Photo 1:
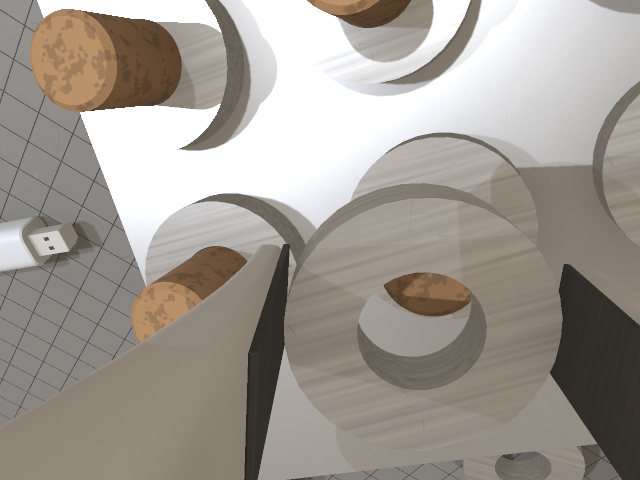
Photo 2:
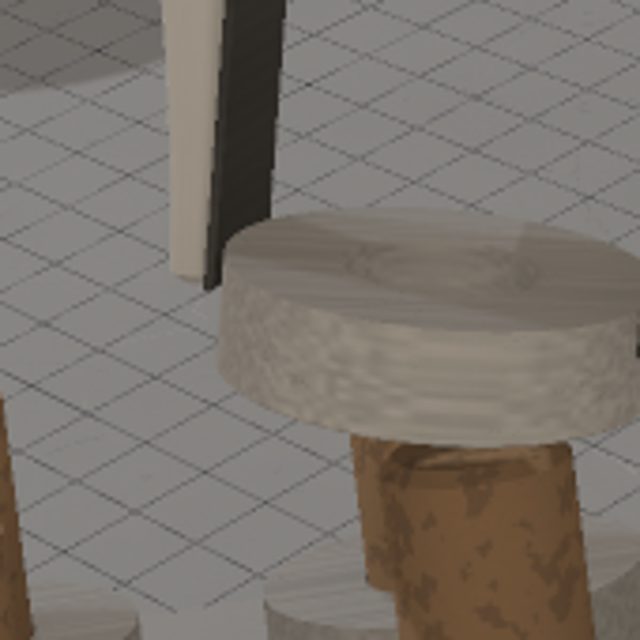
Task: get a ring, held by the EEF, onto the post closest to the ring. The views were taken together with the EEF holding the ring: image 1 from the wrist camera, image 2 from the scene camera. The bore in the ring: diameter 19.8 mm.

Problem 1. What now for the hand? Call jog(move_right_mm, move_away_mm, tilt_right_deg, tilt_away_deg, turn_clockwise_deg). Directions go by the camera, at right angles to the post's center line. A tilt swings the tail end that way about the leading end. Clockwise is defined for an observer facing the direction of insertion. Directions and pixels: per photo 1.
jog(1.6, -4.0, -12, 1, 0)
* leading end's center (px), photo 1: [413, 304]
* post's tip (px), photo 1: [430, 270]
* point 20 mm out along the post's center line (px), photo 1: [421, 312]
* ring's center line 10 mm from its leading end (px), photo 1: [420, 330]
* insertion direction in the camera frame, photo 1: [0.24, -0.27, 0.93]
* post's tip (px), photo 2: [473, 446]
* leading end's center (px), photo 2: [433, 378]
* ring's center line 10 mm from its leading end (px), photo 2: [441, 277]
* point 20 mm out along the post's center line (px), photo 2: [448, 245]
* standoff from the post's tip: 8.0 mm
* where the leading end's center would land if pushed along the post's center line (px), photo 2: [443, 458]
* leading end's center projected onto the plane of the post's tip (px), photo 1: [417, 288]
